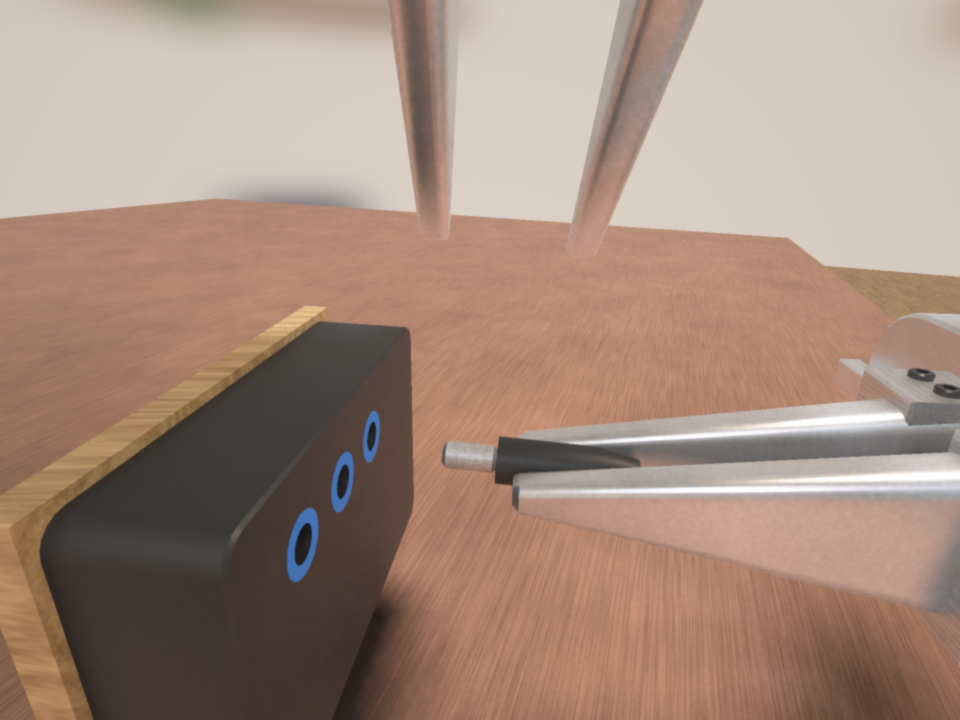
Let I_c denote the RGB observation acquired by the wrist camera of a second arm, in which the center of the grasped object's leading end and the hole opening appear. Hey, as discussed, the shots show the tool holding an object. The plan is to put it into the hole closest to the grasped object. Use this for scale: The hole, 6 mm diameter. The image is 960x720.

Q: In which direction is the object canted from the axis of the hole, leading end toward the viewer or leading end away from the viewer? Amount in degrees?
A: Toward, 1°
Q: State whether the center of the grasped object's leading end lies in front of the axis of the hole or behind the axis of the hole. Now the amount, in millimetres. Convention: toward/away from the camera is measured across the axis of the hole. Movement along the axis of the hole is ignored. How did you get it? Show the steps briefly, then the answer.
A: Leading end at [443, 453], hole at [371, 436]
Gap along the axis ≈ 14.5 mm
Pushed straight in, it lands at [374, 447]
Its miss has a component of 3.7 px away from the viewer
Scale that way ≈ 1.42 px/mm
Offset = 3.7 / 1.42 = 2.6 mm
Final answer: Behind, 2.6 mm
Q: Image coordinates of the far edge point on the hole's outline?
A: [375, 436]
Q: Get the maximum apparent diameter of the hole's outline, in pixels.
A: 30 px
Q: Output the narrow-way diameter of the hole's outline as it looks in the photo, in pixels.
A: 9 px
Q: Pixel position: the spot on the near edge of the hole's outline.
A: [367, 435]
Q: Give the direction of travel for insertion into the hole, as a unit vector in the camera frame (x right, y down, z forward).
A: [-0.99, -0.07, 0.11]
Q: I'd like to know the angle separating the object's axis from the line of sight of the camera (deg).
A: 82°
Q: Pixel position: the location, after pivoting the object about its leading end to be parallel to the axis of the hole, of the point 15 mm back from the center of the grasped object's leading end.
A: [516, 460]
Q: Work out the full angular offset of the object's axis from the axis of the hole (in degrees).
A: 2°
